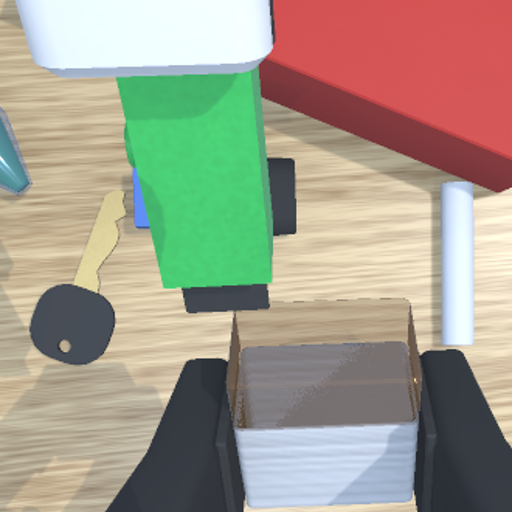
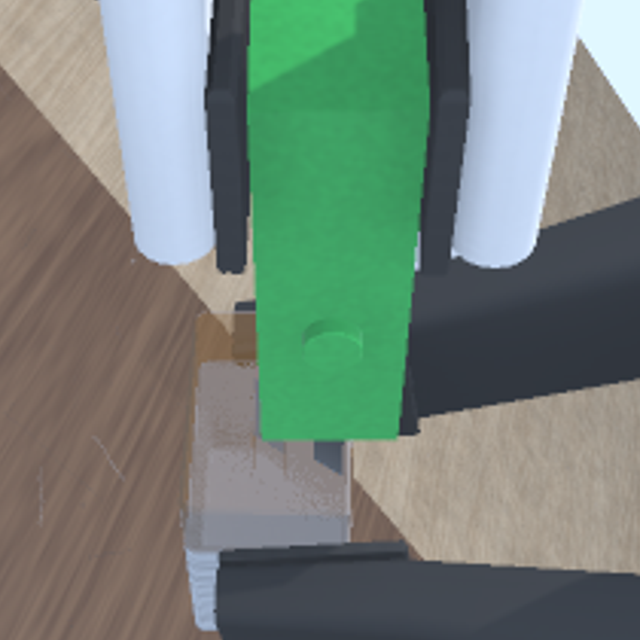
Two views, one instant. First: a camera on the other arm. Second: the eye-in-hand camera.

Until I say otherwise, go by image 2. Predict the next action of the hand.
Shift the held component 5.0 mm left and 10.0 mm farther from the camera. Then push it straight in.
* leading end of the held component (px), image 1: [229, 304]
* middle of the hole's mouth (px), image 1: [323, 338]
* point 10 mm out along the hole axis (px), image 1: [320, 272]
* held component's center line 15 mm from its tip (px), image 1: [210, 181]
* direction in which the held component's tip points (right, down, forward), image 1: [0.02, 0.74, 0.67]
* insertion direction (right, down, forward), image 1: [0.02, 0.74, 0.67]
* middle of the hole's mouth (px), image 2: [269, 406]
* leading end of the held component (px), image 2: [327, 433]
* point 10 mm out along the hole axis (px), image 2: [267, 339]
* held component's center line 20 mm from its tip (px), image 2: [331, 271]
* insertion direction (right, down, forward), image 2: [0.05, 0.52, 0.85]
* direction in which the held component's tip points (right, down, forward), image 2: [0.05, 0.52, 0.85]
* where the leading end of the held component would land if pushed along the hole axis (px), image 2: [326, 498]
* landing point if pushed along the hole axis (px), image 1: [239, 372]

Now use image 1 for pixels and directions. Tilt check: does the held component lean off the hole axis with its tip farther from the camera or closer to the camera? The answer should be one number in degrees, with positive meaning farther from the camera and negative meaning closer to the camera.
0

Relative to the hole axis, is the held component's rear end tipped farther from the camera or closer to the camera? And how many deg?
0°
